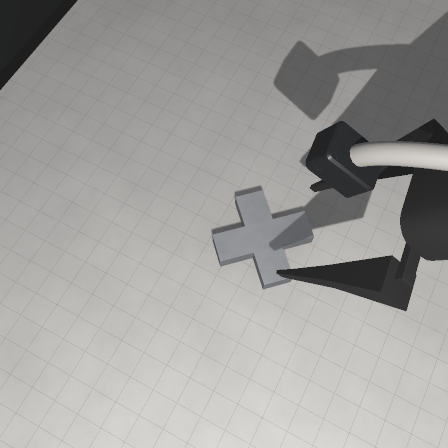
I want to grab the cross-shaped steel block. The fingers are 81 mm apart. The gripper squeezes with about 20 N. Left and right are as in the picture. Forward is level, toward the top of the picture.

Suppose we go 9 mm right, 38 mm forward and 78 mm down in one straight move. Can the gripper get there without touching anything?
No.
